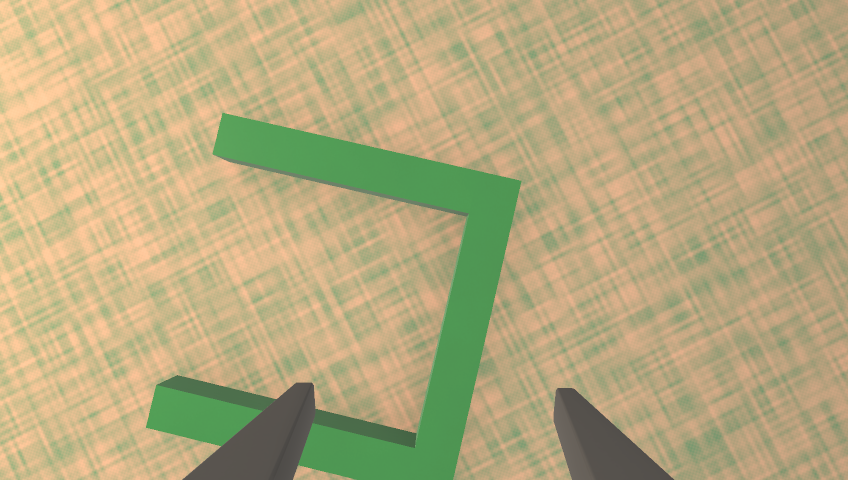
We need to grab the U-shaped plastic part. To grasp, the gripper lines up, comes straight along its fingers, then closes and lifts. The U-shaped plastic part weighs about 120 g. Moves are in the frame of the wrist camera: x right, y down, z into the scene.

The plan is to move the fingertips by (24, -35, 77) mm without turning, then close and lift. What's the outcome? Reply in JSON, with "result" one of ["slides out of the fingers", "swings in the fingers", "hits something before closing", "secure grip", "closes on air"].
{"result": "closes on air"}
